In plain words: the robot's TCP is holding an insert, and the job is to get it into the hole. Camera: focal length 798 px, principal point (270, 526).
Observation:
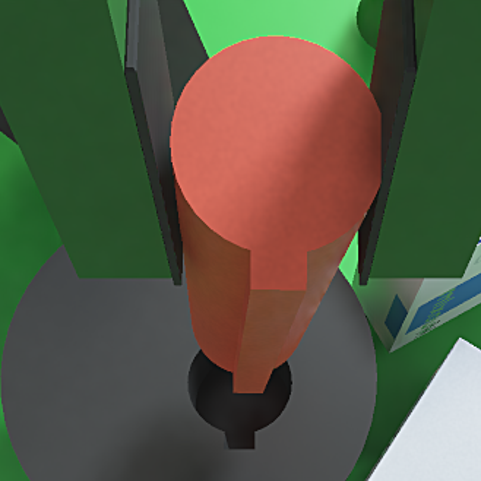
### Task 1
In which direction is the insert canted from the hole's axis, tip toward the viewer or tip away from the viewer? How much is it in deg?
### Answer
Away, 7 degrees

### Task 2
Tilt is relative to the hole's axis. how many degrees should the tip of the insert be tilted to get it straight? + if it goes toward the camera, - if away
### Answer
+7°

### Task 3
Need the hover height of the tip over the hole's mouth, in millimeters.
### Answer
21.6 mm

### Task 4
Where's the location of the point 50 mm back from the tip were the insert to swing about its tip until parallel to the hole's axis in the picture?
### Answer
(237, 176)

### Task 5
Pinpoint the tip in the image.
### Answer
(248, 317)

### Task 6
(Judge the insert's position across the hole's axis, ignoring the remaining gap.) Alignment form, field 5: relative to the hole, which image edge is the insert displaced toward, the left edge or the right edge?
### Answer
Right edge

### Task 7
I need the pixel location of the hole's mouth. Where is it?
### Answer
(239, 382)

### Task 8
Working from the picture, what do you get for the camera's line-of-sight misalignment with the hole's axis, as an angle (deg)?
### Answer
16 degrees

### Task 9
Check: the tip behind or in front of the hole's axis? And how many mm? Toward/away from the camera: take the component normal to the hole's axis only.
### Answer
Behind, 6.1 mm

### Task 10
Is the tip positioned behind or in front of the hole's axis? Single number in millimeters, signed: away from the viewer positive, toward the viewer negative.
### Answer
+6.1

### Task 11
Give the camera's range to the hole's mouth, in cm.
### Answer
17.4 cm

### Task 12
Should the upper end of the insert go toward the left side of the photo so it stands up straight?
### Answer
Yes

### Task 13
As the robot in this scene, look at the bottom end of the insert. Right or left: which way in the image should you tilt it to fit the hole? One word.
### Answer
right
